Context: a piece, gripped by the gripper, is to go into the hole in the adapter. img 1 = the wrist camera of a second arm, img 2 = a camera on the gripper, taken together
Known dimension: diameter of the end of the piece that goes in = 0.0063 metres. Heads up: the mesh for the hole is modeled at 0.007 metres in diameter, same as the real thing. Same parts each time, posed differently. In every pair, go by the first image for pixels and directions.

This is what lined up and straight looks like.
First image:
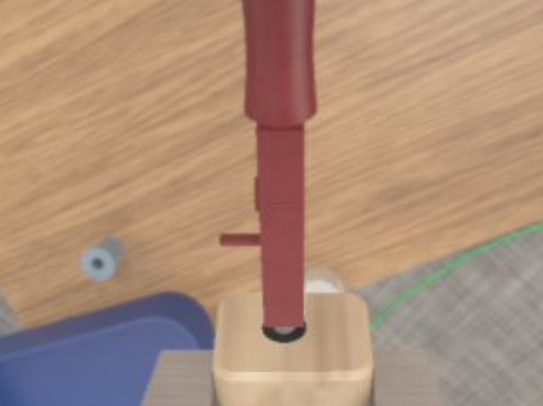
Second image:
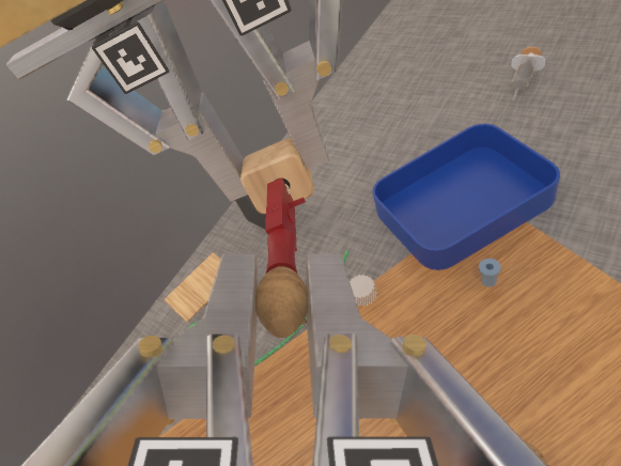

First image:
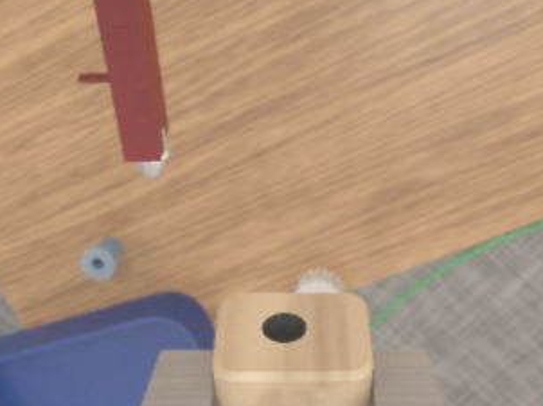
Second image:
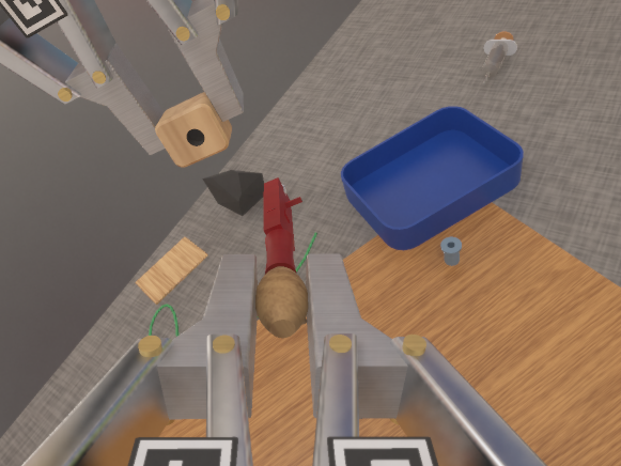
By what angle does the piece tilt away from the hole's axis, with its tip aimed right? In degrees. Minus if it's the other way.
1
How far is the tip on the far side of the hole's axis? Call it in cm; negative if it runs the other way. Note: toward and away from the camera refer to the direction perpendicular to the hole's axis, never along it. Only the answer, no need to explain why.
2.88

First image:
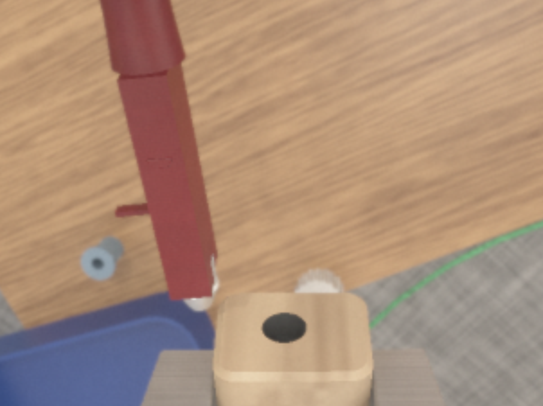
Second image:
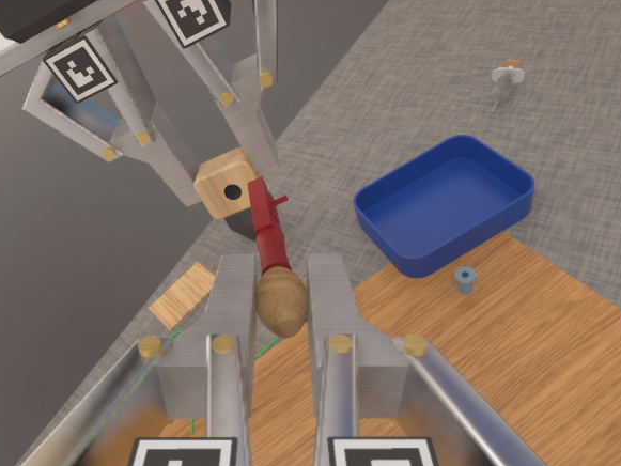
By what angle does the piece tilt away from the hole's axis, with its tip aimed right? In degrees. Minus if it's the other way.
5

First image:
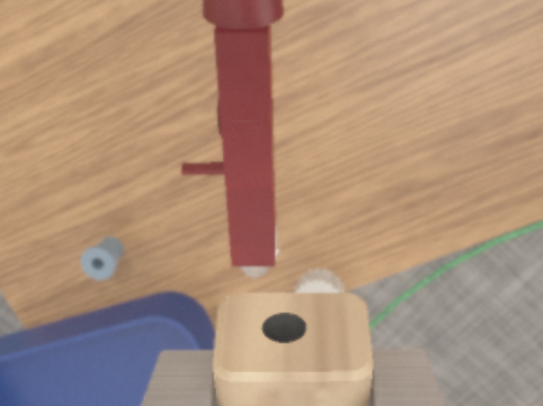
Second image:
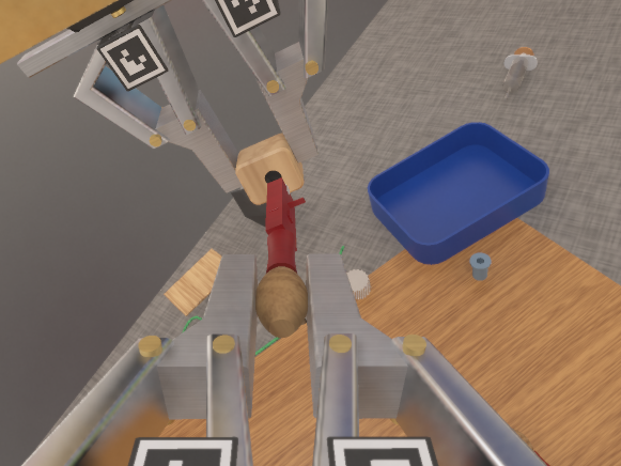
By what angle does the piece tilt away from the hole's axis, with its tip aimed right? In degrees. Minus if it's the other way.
0
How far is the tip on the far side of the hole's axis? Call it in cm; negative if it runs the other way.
-0.11

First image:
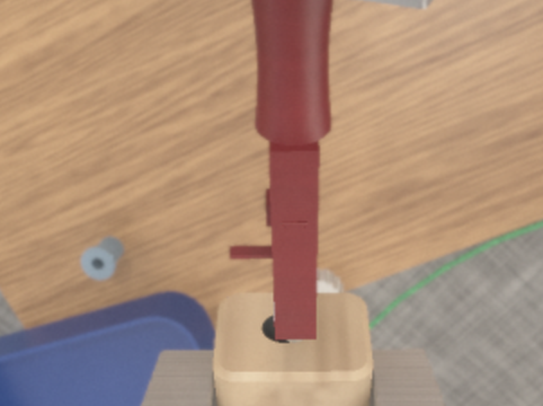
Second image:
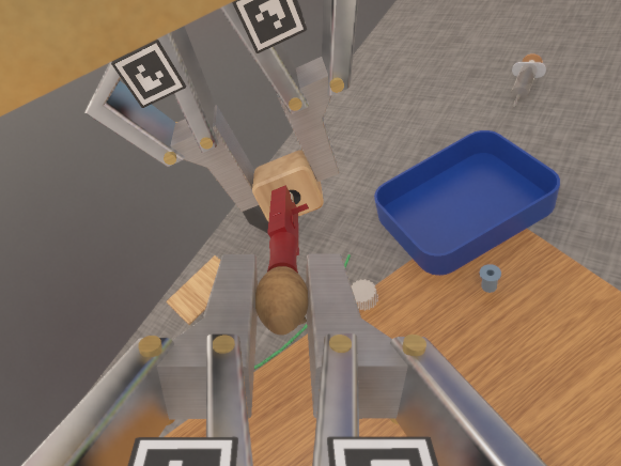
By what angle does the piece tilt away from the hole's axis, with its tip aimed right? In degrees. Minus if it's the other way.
0
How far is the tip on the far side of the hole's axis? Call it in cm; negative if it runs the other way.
-0.28
